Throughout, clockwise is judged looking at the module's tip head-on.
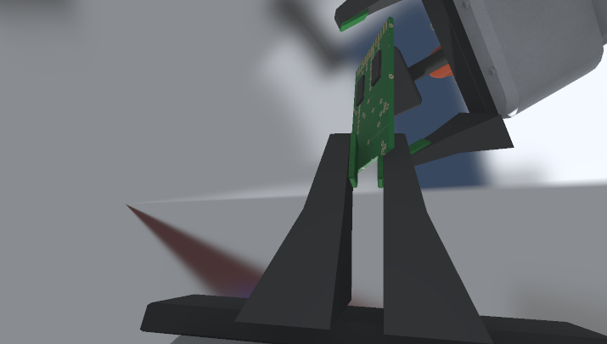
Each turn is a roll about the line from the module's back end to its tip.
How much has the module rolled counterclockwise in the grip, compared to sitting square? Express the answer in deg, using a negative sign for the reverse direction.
26
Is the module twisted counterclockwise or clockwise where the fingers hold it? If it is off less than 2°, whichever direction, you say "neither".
counterclockwise
